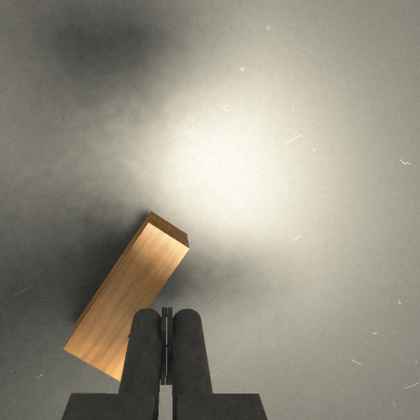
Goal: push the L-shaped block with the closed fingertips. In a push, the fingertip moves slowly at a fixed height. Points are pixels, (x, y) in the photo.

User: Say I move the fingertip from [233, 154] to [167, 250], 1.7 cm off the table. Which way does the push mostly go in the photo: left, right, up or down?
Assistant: down

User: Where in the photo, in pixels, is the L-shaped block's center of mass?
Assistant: [129, 302]

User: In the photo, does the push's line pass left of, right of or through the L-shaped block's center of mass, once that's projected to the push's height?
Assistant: Through it

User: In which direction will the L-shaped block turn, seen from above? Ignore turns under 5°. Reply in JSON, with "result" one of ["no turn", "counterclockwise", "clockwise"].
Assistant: {"result": "no turn"}
